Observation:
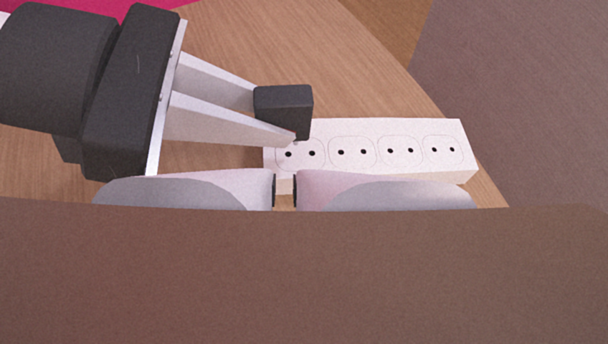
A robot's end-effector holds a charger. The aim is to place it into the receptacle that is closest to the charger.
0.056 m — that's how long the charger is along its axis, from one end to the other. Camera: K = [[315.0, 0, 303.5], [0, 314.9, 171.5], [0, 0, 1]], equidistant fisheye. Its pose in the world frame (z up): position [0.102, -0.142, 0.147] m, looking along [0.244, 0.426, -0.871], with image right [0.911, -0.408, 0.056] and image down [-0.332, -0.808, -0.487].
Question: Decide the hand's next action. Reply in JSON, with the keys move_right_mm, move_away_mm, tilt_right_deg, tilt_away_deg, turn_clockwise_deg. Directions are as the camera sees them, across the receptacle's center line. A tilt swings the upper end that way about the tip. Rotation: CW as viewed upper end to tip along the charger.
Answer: {"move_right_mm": 13.5, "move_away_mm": 1.9, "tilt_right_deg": 0, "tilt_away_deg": 2, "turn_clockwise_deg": 1}

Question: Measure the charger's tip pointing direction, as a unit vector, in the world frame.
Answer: [0.02, 0.03, -1.00]

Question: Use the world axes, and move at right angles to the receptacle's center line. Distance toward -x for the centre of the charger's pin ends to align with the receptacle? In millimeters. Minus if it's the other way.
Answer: -13.1

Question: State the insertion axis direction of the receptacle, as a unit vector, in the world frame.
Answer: [0.00, 0.00, -1.00]

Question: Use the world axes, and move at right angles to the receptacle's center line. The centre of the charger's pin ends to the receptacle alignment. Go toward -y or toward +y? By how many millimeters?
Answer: -y, 3.9 mm

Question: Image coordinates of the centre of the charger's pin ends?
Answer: [283, 144]

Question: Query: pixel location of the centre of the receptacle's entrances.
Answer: [300, 153]

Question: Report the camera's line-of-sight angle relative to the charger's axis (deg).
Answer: 32.1 degrees

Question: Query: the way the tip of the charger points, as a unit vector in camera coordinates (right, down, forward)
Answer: [-0.05, 0.45, 0.89]

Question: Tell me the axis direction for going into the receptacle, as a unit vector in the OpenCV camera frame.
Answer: [-0.06, 0.49, 0.87]

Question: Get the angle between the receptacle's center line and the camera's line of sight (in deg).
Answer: 32.6 degrees

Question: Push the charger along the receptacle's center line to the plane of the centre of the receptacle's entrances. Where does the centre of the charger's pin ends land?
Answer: [283, 155]
